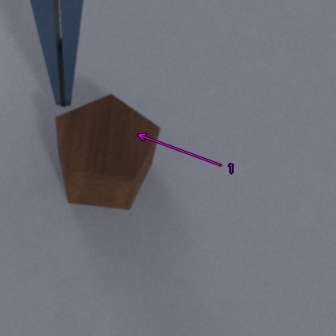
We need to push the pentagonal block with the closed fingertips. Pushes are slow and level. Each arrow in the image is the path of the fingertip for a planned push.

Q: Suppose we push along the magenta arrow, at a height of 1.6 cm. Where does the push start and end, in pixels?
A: From (220, 165) to (138, 134)

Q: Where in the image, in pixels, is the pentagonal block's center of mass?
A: (104, 154)

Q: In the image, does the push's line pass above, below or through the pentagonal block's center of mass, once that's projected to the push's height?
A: Above it

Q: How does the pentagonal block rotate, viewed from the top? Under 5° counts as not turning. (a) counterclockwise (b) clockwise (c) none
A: a
